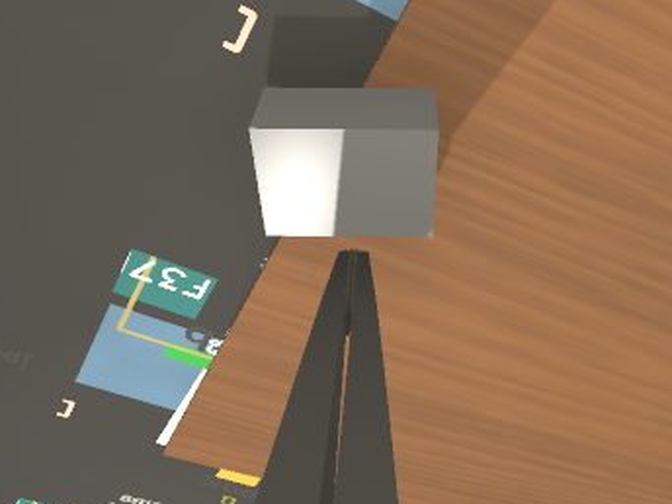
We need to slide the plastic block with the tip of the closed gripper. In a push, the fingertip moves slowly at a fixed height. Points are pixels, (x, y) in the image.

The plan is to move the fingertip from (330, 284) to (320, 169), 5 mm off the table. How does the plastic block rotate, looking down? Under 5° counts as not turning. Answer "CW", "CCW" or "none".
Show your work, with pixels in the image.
In the image, it goes mostly up.
The center of mass is at (349, 162). Projected to the push's height, it's at (350, 154).
The push's line passes left of the center of mass.
Pushing up, left of the center of mass, turns it clockwise.
Answer: CW
